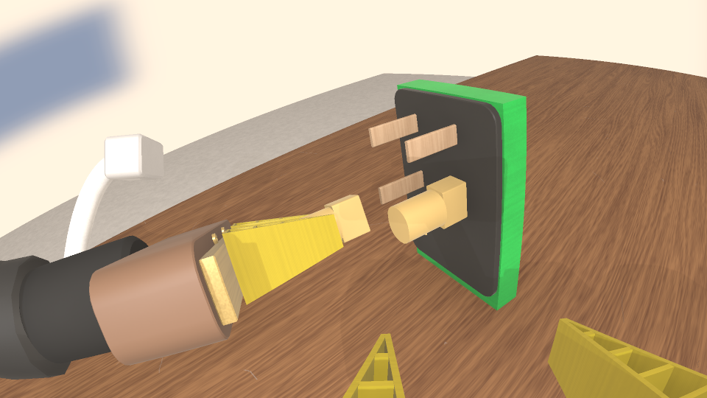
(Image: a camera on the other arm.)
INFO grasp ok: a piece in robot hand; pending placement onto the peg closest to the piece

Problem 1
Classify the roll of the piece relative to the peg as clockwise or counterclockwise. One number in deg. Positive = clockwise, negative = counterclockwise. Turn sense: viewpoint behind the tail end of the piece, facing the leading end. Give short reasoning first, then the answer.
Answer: Across its leading end, its midline runs from (354, 194) to (366, 230)
Matched to the peg, that would run from (357, 195) to (363, 228)
So it's rolled about 19° counterclockwise
Final answer: -19

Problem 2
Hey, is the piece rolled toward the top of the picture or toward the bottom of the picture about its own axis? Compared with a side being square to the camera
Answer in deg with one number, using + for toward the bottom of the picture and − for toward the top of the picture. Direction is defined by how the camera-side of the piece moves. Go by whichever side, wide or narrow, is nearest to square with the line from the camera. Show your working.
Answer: Across its leading end, its midline runs from (354, 194) to (366, 230)
Square to the camera, that would run from (352, 195) to (367, 230)
So it's rolled about 12° toward the bottom of the picture
Final answer: 12

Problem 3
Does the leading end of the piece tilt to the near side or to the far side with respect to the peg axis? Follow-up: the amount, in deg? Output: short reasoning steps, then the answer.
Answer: Leading end at (360, 212)
10 mm back along its center line: (343, 219)
If it were straight, that would be at (343, 219)
The difference has a component of 0.0 px to the far side
At about 0.62 px/mm, that's 0.0 / 0.62 = 0.0 mm
Its tail end leans asin(0.0 / 10) = 0° that way
Final answer: 0°

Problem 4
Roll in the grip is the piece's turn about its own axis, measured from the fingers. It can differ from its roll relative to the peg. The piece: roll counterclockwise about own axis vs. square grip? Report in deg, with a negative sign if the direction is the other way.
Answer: -4

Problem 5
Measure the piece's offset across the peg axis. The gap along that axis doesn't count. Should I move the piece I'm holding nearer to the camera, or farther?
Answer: I should move it nearer.

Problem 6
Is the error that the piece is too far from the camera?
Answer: Yes
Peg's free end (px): (380, 196)
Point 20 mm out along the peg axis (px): (346, 210)
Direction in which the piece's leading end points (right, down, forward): [0.87, -0.36, 0.35]
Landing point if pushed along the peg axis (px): (381, 203)
